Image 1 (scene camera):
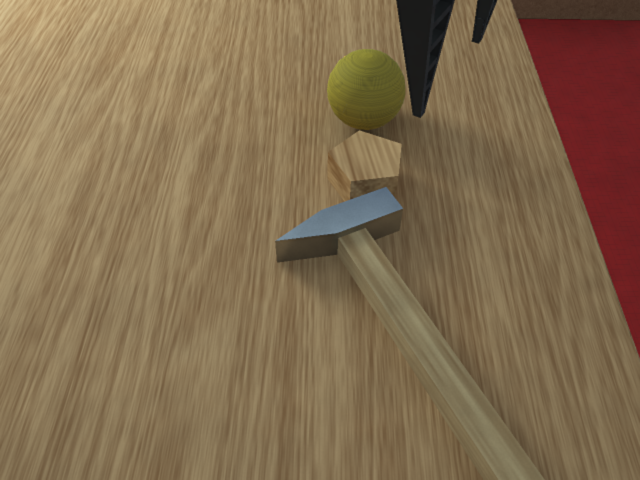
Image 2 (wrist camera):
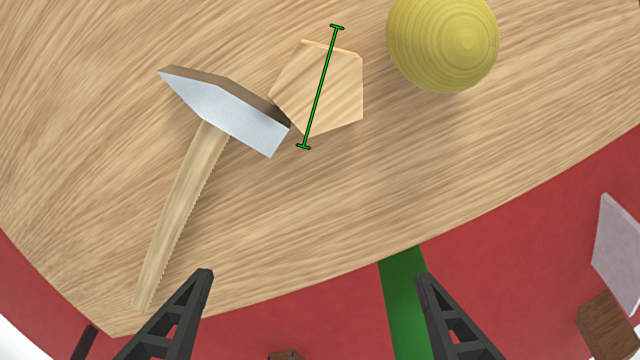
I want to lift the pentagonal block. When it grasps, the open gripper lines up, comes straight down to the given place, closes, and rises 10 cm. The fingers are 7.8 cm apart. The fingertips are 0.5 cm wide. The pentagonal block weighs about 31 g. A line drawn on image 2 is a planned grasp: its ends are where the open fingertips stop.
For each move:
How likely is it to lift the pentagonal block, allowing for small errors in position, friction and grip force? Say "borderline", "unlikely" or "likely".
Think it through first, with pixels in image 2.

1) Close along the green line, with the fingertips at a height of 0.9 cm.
Open fingertips: (303, 146) and (337, 26)
Way in: clear.
The fingers overlap it by 1.8 cm from their tips.
Width at the pads: 5.1 cm
Once gripped, the pads press on it head-on.
Weight: about 31 g
Center of mass: (320, 85), 0.4 cm horizontally from the middle of where it's gripped
The pads can hold that.
Answer: likely
